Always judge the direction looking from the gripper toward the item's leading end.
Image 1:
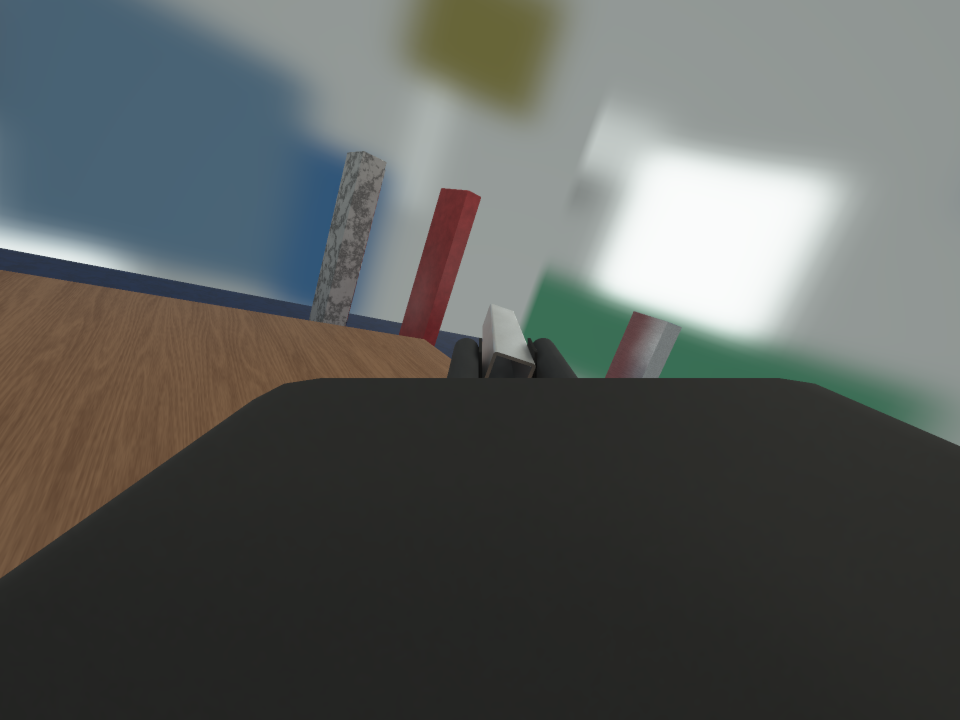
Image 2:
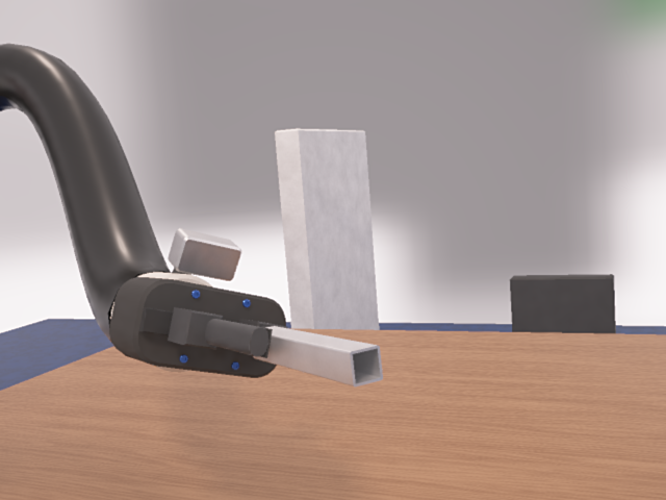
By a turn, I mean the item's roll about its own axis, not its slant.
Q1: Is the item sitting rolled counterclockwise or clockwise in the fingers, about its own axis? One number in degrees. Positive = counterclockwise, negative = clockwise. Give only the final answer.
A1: -19

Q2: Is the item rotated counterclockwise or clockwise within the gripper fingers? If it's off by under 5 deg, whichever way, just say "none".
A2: Clockwise
